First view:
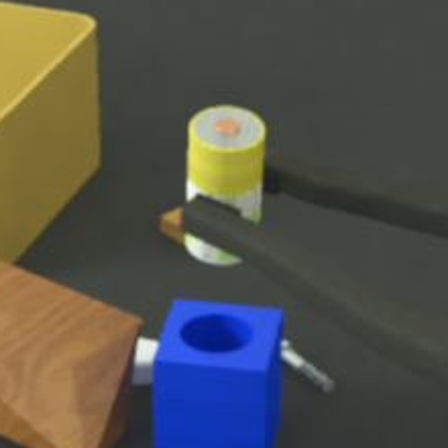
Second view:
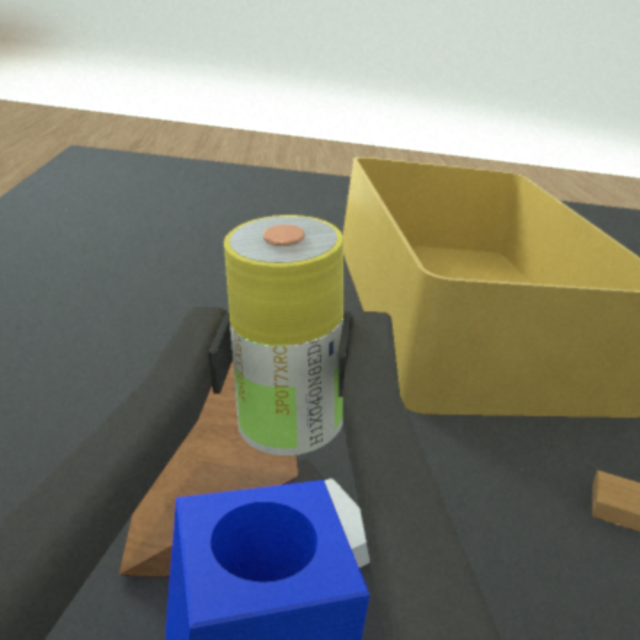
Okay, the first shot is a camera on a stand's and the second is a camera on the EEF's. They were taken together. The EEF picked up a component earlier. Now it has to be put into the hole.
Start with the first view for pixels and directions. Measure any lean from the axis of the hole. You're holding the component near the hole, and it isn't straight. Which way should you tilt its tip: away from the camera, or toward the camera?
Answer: toward
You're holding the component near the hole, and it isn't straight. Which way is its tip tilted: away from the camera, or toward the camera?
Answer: away
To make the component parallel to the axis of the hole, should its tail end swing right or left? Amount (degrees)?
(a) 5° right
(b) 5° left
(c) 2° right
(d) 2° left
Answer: d
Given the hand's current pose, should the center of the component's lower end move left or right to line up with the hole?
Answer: left
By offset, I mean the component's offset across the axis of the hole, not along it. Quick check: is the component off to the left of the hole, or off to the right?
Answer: It's off to the right.
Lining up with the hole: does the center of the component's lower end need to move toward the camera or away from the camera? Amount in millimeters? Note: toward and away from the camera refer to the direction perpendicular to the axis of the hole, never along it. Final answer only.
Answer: toward, 2.4 mm
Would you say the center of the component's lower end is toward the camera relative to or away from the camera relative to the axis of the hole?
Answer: away
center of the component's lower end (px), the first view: (221, 242)
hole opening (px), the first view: (216, 333)
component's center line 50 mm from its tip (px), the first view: (227, 127)
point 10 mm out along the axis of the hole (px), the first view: (216, 310)
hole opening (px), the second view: (264, 539)
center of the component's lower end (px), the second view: (291, 419)
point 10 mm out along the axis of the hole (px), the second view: (268, 507)
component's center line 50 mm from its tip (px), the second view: (284, 237)
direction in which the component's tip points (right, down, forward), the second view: [-0.02, 0.92, 0.39]
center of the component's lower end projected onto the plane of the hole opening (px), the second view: (275, 540)
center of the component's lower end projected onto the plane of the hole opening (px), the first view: (220, 329)
